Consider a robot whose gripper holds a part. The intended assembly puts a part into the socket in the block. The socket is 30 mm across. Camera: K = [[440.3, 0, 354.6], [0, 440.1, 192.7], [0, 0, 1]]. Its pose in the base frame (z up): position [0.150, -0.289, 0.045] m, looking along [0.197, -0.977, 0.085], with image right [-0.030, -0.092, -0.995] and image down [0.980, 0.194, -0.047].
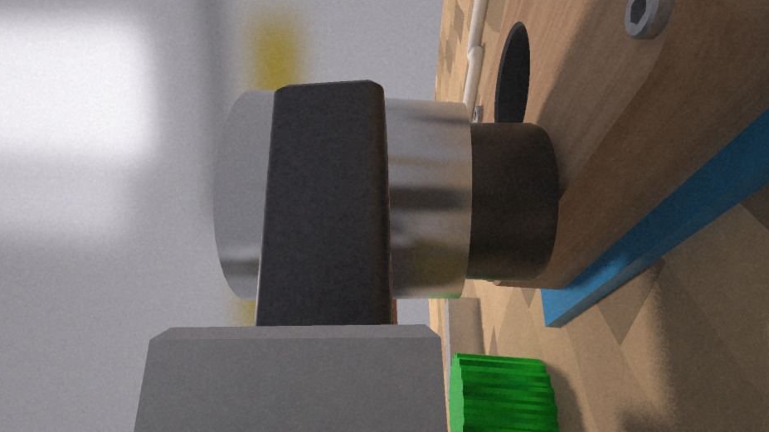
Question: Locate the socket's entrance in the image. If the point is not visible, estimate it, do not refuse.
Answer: (509, 91)

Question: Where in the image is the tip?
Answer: (533, 202)

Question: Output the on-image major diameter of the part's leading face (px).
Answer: 151 px

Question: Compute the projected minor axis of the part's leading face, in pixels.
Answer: 43 px

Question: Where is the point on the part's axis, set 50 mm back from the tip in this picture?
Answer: (273, 195)

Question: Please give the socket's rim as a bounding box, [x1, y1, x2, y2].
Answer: [494, 25, 528, 153]

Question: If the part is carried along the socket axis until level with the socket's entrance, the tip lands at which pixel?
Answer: (537, 202)

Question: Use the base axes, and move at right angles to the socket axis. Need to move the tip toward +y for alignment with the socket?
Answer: No

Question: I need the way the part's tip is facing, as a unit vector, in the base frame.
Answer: [-0.03, 0.03, -1.00]

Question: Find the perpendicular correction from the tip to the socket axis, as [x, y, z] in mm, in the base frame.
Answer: [-21.1, -29.2, 0.0]

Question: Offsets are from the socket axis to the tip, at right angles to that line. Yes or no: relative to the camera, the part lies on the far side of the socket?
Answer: No

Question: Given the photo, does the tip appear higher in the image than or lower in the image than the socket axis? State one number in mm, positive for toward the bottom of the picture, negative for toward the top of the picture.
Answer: +22.9

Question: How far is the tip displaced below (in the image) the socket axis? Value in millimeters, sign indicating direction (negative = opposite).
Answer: +22.9

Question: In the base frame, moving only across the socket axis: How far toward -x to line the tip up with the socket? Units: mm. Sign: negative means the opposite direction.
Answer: +21.1

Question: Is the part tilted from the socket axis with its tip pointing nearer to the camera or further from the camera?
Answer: Nearer

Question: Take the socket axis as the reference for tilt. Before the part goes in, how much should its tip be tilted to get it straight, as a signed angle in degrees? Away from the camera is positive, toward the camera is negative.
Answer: +2°

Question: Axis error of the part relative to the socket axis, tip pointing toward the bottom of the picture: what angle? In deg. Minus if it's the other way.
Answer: -1

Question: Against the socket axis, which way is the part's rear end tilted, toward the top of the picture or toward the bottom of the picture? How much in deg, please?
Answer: Down, 1 degree
